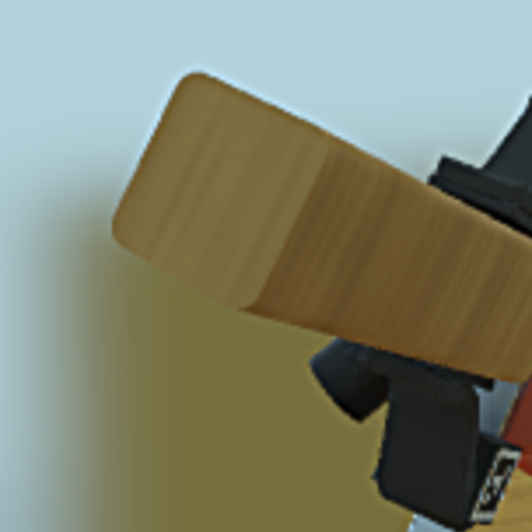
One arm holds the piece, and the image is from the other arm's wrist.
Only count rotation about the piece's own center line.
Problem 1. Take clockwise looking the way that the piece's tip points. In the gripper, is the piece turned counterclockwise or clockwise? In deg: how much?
4.7° counterclockwise
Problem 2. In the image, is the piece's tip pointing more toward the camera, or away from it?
Toward
